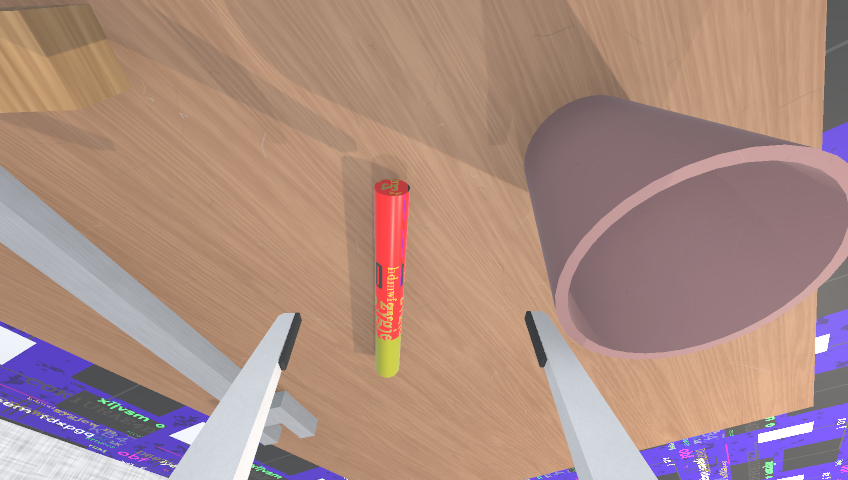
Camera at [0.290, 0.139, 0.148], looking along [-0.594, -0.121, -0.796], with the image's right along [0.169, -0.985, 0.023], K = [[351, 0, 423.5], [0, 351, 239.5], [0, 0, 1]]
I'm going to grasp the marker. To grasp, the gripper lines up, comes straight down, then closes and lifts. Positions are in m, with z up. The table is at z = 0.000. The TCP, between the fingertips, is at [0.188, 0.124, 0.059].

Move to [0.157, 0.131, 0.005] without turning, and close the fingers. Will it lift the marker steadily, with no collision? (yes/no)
yes
